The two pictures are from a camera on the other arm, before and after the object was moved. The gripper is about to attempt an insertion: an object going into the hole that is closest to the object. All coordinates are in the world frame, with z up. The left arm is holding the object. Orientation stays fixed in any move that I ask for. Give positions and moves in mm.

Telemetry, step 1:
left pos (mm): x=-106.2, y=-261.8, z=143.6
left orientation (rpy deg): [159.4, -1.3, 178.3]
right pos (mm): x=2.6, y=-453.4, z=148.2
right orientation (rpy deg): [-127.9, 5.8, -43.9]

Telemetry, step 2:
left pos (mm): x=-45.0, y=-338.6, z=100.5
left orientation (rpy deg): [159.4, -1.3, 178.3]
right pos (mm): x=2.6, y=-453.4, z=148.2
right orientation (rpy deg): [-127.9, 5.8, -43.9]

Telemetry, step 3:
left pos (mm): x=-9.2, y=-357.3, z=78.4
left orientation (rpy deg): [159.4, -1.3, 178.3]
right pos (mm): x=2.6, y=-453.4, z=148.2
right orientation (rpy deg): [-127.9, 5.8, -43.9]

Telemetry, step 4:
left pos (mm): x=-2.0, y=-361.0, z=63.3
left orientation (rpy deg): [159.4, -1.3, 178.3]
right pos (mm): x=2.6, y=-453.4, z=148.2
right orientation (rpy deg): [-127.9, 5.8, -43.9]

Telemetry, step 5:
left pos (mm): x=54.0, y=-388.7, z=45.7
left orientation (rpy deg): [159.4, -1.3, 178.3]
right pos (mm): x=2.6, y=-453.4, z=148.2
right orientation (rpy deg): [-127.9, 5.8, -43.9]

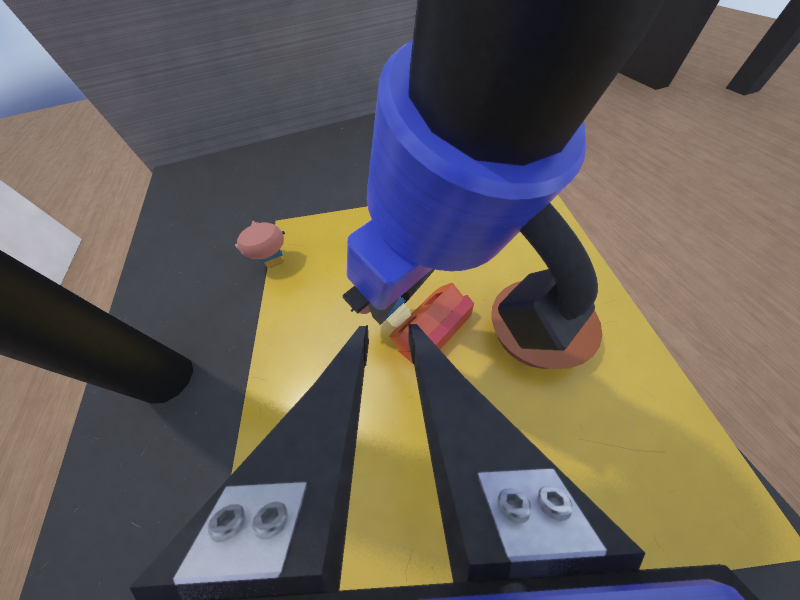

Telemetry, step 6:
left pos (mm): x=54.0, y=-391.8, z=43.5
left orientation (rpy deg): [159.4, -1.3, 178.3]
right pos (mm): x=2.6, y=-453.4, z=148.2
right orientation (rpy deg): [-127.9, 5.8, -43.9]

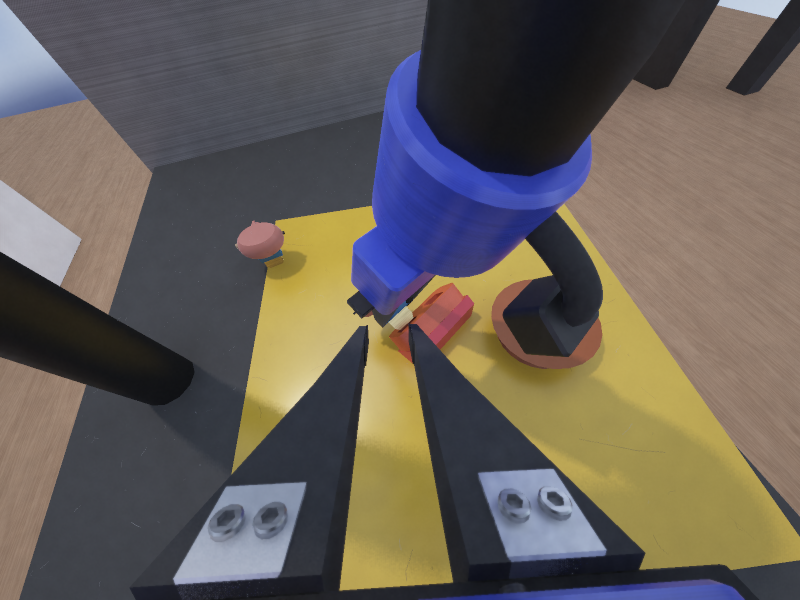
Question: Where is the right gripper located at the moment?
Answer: x=2.6, y=-453.4, z=148.2
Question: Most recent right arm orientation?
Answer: [-127.9, 5.8, -43.9]
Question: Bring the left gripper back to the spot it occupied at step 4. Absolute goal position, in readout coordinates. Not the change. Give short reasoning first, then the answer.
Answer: Now at x=54.0, y=-391.8, z=43.5
Move by x=-56.0, y=30.8, z=19.8
x: 54.0 - 56.0 = -2.0
y: -391.8 + 30.8 = -361.0
z: 43.5 + 19.8 = 63.3
So: x=-2.0, y=-361.0, z=63.3
